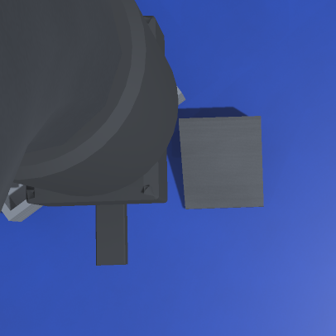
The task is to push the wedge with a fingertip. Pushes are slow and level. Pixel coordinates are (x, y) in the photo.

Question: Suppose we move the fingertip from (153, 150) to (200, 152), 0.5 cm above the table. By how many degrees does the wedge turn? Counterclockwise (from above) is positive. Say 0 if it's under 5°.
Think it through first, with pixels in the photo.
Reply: In the photo, it goes mostly right.
The center of mass is at (222, 153).
The push's line passes through the center of mass.
Pushing right, through the center of mass, slides it with almost no turn.
Answer: 0
